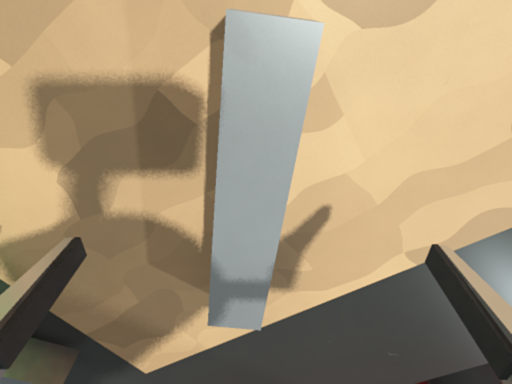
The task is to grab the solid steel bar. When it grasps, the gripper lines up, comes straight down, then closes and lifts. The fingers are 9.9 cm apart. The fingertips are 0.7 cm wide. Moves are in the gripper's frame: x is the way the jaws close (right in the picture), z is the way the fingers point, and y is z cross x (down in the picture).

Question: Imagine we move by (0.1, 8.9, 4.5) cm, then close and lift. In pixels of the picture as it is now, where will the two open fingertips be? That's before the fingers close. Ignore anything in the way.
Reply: (167, 312) and (343, 316)

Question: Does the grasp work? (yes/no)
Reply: no

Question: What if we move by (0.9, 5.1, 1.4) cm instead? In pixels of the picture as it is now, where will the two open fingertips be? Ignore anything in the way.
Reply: (157, 318) and (396, 323)

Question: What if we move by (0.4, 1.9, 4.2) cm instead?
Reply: (152, 215) and (378, 219)
